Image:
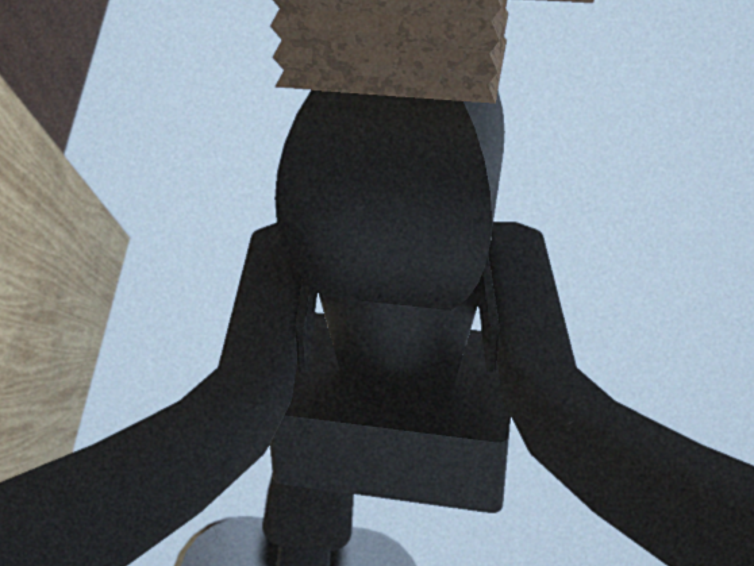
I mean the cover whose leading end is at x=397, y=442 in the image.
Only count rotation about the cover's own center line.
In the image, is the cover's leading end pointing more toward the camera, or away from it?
away
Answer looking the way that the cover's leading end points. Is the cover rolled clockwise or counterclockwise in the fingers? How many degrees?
9.8° clockwise
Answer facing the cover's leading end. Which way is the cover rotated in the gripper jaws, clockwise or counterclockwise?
counterclockwise
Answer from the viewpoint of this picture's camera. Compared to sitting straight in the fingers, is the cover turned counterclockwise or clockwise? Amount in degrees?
9.8° clockwise
